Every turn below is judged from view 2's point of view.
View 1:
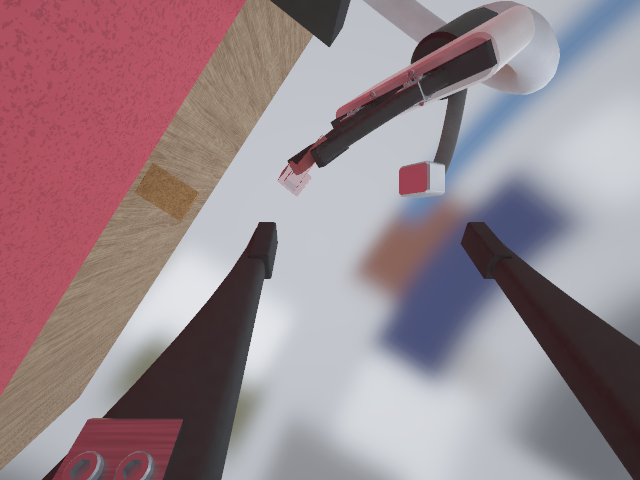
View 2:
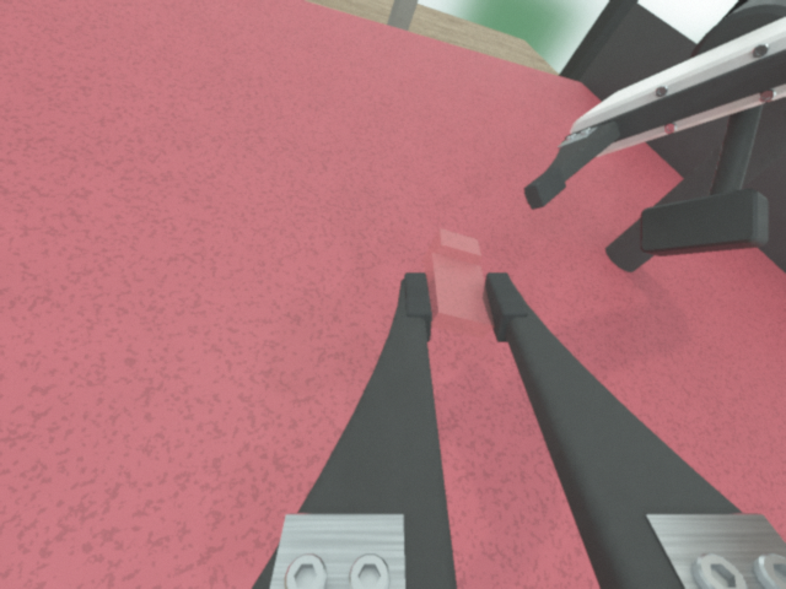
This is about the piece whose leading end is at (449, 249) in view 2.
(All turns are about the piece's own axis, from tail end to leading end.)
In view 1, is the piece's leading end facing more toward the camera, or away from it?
Toward
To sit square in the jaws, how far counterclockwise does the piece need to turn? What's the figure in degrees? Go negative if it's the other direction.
+20
